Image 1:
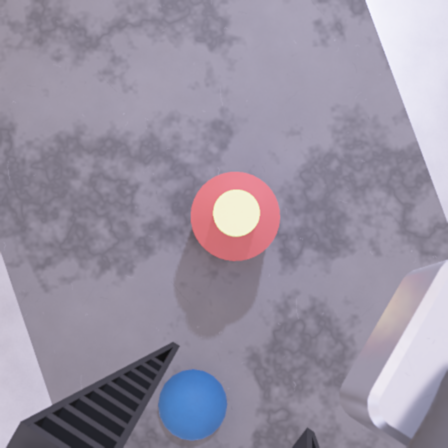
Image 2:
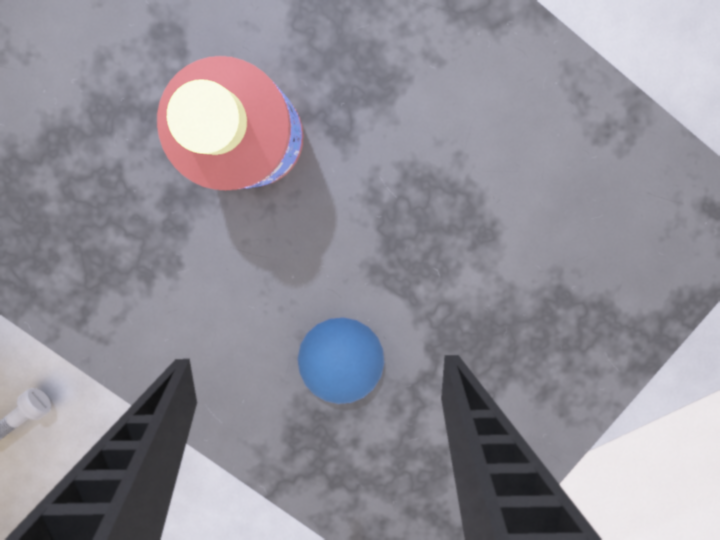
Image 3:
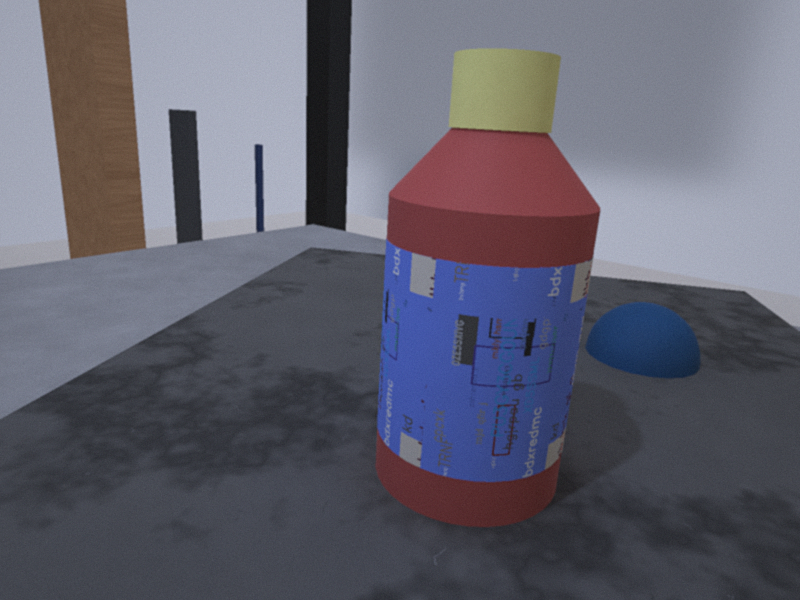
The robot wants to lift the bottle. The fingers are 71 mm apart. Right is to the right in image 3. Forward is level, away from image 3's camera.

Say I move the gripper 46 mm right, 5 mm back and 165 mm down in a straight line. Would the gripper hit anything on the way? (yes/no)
no
